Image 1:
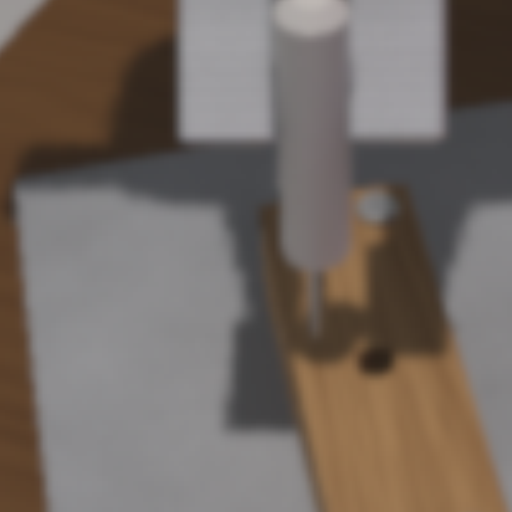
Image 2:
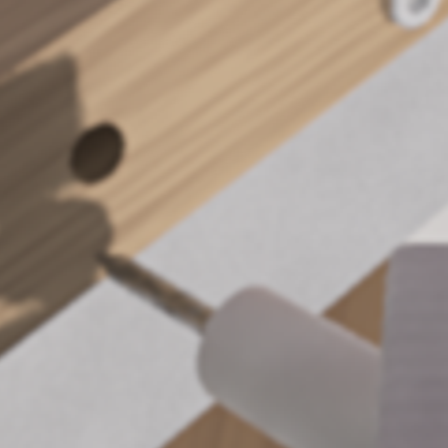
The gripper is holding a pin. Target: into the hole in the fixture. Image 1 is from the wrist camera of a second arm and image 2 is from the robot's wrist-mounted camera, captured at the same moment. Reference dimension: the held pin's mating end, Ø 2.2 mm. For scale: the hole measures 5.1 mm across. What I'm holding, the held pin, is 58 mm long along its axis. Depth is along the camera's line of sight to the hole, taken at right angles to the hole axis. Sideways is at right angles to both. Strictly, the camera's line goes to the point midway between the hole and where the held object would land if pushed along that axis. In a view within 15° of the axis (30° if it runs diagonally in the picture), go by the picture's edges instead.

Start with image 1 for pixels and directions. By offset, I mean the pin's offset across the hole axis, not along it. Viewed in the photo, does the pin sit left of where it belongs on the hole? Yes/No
Yes
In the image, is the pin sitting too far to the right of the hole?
No
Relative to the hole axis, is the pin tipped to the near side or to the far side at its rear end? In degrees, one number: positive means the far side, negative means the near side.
-3
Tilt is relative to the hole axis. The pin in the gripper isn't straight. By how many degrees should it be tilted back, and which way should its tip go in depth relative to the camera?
3°, tip toward the camera
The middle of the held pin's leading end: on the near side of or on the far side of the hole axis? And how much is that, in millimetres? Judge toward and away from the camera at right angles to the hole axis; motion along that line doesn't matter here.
far side, 2.6 mm
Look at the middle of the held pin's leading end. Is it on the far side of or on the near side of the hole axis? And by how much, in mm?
far side, 2.6 mm
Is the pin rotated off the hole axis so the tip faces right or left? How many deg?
left, 2°
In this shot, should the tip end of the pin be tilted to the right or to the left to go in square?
It should be tilted to the right.
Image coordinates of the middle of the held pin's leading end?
(319,344)
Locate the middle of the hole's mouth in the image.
(375,361)
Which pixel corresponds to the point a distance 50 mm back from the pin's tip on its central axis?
(312,51)
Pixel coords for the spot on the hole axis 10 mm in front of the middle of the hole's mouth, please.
(373,307)
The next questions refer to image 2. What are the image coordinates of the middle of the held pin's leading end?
(94,253)
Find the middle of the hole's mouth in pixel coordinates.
(98,153)
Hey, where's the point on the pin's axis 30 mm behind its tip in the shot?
(351,409)
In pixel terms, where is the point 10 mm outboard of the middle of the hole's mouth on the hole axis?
(170,202)
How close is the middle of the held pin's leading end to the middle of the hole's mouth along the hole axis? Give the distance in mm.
1.2 mm
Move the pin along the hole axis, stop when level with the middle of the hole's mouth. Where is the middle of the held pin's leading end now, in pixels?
(86,247)
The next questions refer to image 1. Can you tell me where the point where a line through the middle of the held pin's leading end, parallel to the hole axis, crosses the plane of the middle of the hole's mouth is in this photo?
(319,350)
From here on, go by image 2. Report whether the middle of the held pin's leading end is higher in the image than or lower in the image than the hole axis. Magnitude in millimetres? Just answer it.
lower, 6.1 mm
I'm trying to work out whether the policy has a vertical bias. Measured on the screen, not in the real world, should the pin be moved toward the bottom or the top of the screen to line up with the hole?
Top
